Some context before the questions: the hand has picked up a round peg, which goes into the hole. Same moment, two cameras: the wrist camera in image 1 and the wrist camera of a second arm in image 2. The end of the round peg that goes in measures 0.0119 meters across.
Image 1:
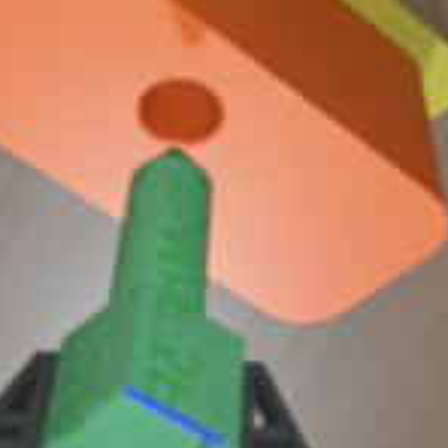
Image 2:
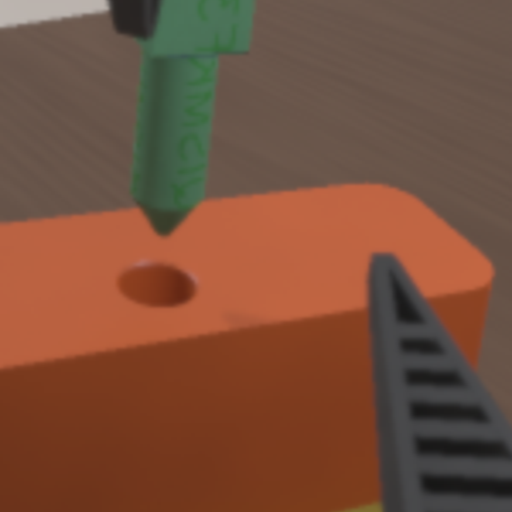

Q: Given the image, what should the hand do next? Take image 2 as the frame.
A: It's lined up and straight, so guide it straight in.
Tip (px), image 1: (175, 152)
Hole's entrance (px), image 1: (180, 113)
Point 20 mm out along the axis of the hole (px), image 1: (169, 205)
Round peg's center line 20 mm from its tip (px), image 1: (163, 254)
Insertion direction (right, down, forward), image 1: [0.04, -0.60, 0.80]
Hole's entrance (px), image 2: (157, 283)
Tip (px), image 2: (163, 232)
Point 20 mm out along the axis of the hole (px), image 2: (168, 171)
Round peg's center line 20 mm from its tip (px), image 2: (174, 117)
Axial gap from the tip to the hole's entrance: 9.3 mm
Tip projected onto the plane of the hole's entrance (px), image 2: (158, 283)
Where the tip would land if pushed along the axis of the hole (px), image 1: (180, 112)
